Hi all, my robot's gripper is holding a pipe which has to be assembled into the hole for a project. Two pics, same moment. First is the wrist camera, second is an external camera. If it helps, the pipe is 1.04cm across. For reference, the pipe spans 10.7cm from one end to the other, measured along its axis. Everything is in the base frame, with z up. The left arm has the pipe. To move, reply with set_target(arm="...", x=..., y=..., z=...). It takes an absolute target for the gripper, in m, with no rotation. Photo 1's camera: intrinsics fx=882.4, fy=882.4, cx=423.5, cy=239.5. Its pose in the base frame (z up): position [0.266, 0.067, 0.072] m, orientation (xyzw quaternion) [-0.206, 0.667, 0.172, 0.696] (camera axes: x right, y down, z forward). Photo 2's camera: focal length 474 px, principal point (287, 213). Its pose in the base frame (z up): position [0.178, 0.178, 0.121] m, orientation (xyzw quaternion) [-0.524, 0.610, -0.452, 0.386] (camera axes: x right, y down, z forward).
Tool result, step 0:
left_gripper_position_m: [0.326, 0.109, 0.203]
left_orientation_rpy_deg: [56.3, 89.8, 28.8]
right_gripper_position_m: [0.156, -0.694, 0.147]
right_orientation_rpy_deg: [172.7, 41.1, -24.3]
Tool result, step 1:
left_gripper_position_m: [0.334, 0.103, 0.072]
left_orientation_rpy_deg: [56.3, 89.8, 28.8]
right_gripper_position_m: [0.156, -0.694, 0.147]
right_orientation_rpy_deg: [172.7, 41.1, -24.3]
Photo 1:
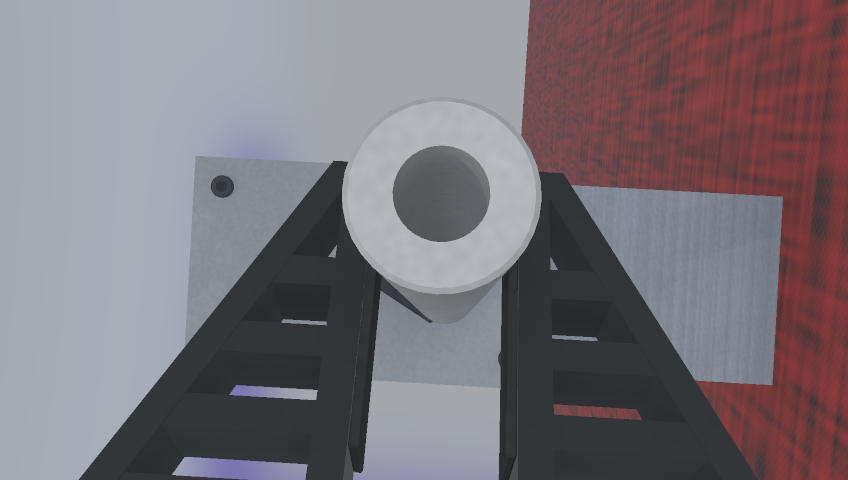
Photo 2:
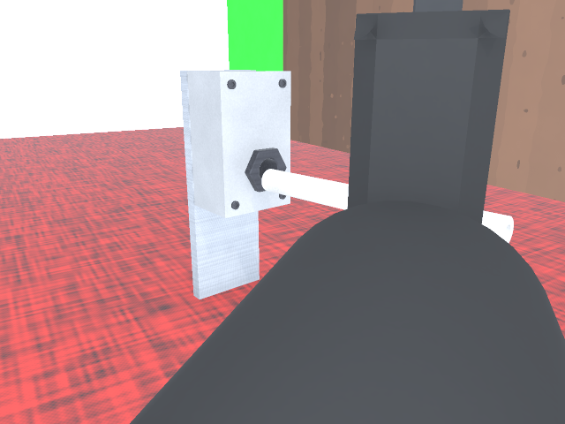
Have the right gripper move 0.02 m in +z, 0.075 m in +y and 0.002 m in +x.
set_target(arm="right", x=0.158, y=-0.619, z=0.167)
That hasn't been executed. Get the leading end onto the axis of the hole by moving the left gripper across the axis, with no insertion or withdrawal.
set_target(arm="left", x=0.337, y=0.098, z=0.074)
